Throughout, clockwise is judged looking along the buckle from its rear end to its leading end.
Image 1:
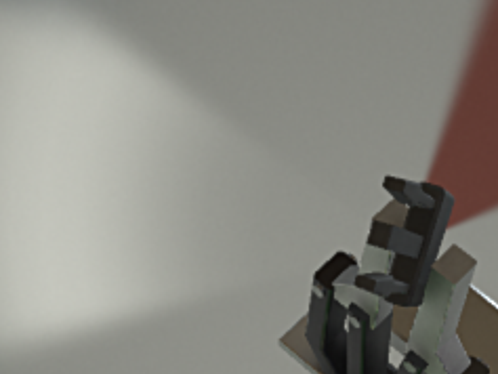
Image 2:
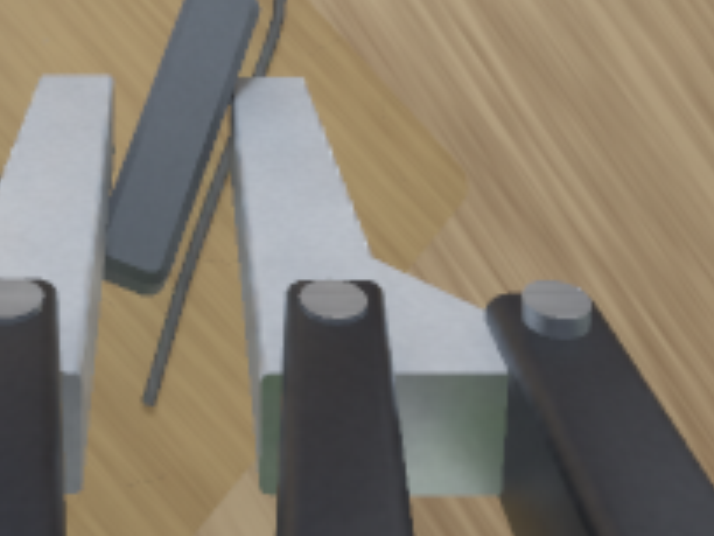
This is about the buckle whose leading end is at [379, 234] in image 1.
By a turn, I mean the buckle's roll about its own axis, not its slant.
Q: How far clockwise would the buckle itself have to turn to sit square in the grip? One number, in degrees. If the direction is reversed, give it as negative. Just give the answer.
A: -20
